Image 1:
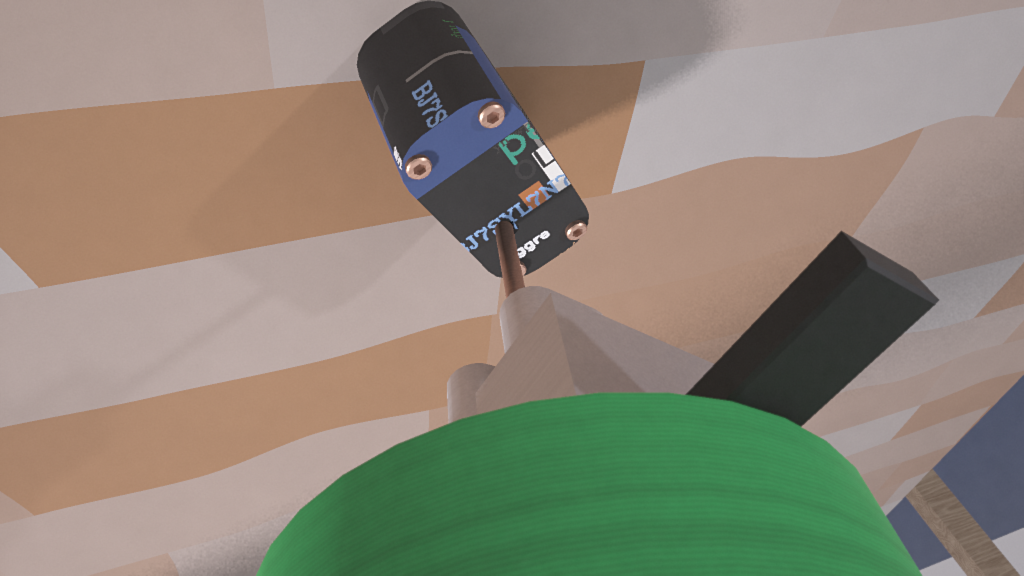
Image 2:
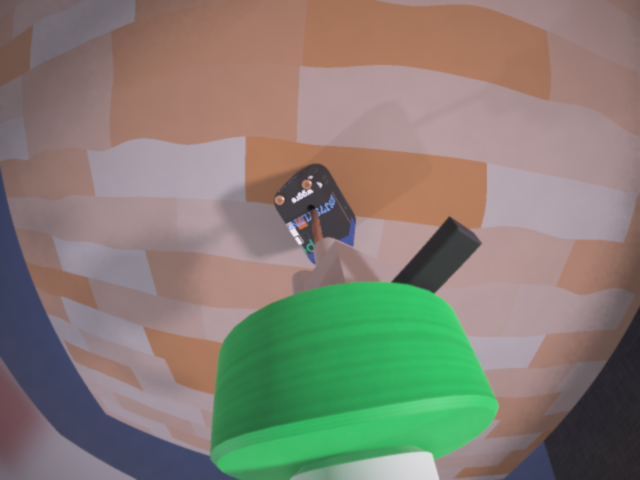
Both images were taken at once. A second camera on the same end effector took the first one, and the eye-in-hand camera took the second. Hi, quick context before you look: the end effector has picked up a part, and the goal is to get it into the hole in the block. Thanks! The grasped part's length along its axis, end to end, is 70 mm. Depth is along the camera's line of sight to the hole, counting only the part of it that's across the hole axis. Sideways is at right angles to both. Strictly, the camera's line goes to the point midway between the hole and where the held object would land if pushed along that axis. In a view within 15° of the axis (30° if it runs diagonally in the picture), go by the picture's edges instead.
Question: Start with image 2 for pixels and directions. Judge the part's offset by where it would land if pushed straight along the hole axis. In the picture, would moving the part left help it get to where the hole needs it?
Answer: Yes
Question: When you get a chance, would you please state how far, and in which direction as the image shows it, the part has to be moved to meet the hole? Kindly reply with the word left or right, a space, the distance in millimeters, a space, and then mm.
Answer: left 2.3 mm
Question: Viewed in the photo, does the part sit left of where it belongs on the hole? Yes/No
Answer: No
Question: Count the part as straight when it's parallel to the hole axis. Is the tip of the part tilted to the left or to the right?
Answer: The tip is tilted to the left.
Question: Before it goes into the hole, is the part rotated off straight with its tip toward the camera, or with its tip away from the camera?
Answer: It's rotated with its tip toward the camera.
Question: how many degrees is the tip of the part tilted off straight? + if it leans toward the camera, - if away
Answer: +4.4°
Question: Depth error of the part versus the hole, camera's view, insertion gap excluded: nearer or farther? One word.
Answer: farther
